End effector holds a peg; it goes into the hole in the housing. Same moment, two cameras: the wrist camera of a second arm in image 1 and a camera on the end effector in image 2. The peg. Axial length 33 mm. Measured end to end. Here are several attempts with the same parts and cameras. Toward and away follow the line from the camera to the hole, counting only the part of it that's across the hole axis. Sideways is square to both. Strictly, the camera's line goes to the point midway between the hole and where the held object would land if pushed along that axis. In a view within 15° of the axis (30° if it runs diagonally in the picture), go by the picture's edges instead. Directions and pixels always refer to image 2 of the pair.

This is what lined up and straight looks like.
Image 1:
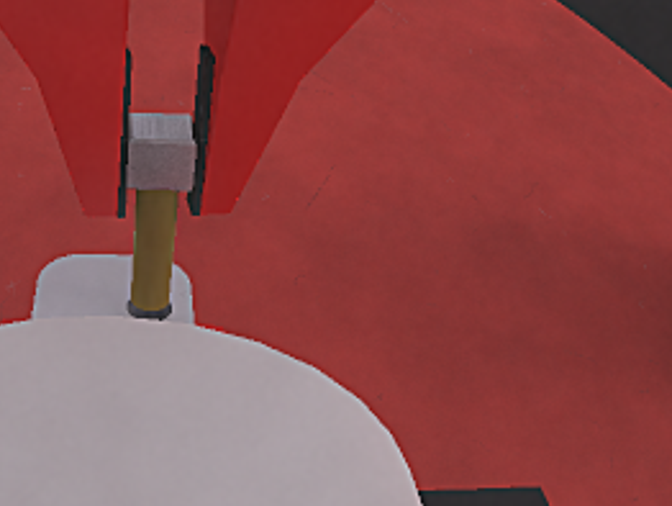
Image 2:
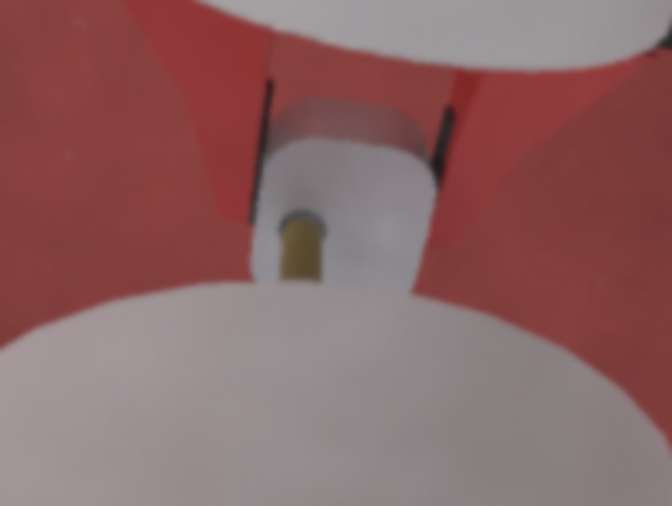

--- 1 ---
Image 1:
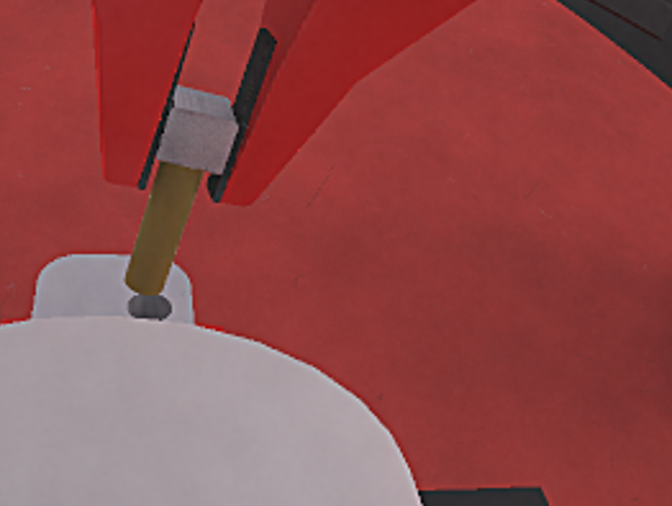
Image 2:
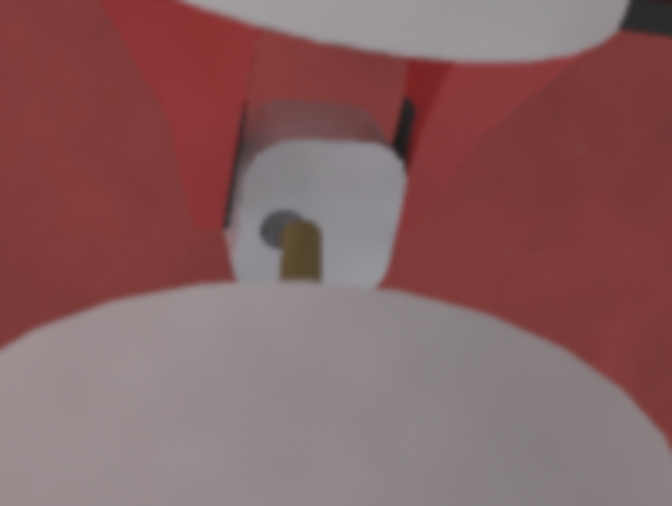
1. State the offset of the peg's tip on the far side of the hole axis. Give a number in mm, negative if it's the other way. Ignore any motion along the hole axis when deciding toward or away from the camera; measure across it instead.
-2.6

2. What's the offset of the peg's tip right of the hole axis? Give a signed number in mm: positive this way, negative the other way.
2.6

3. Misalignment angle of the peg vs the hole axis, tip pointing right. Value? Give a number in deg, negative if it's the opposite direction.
12

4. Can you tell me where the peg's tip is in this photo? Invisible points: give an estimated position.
x=302, y=236

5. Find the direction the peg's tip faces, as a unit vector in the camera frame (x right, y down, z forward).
[0.04, -0.57, 0.82]

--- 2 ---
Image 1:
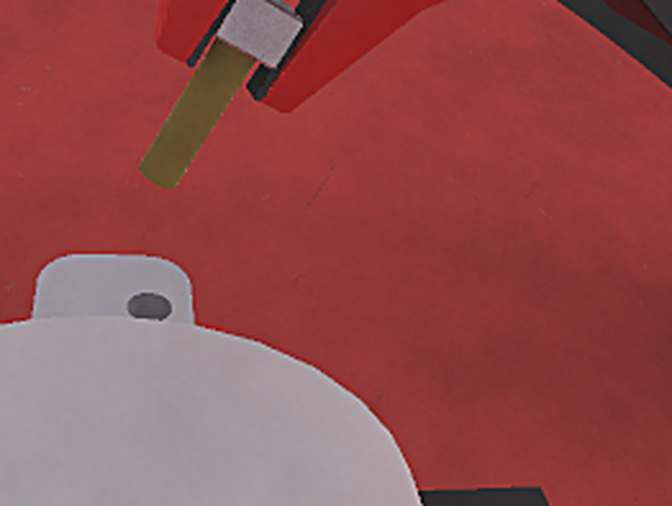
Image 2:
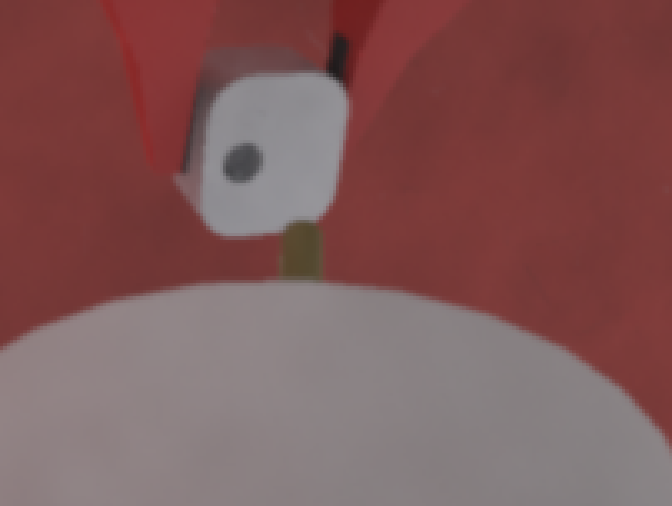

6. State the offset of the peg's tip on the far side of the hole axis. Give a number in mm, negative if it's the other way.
1.0

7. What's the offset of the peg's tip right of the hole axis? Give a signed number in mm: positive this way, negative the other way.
-0.9

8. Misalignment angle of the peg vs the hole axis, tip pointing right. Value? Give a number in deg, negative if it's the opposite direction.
22

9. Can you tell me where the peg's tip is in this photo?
x=302, y=236

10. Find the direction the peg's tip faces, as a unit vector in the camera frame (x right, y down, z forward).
[0.04, -0.57, 0.82]

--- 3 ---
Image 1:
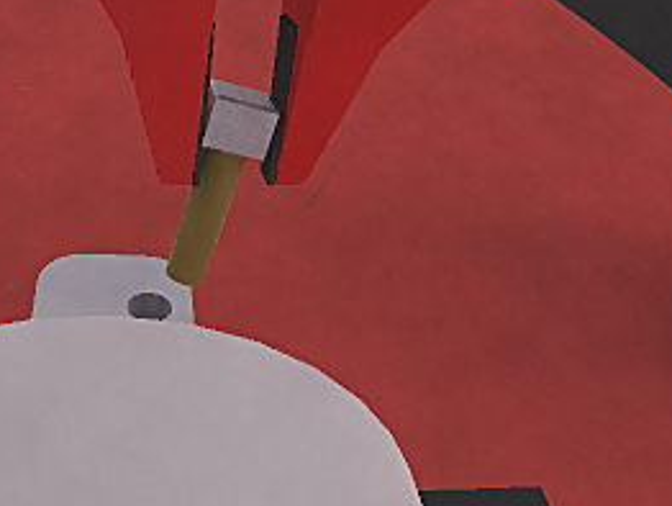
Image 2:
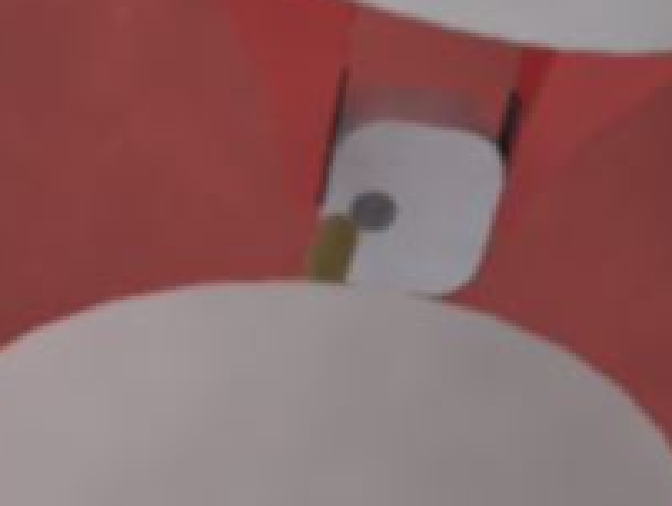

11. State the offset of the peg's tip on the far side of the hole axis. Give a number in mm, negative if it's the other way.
-1.0

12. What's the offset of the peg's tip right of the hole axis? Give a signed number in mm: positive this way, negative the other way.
-5.5

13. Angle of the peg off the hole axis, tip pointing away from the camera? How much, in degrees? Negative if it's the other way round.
-4

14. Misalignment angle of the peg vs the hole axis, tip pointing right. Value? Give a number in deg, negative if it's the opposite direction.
13

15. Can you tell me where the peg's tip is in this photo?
x=340, y=230

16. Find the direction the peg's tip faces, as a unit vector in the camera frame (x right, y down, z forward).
[0.25, -0.62, 0.74]
